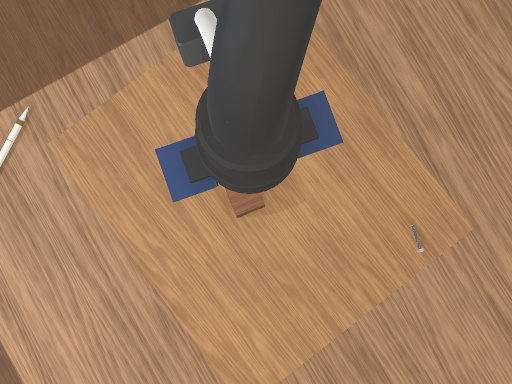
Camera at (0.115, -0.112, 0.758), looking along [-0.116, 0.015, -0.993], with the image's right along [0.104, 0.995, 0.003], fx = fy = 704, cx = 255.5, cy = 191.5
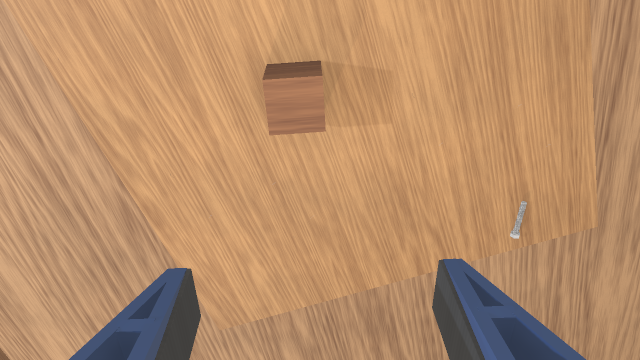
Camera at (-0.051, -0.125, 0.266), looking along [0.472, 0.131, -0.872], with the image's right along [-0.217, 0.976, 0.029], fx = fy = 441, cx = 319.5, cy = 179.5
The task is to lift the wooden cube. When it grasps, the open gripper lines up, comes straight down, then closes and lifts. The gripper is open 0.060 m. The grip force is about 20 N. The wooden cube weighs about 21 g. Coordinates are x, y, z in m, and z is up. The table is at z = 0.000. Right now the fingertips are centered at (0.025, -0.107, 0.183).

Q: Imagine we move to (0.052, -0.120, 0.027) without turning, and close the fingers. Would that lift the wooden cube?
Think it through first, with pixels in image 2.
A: Open fingertips: (227, 133) and (329, 130)
Their height above the table: 0.027 m
Way in: clear.
The fingers overlap it by 0.005 m from their tips.
Width at the pads: 0.032 m
Once gripped, the pads press on it head-on.
Weight: about 21 g
Center of mass: (295, 97), 0.014 m horizontally from the middle of where it's gripped
The pads can hold that.
Answer: Yes.
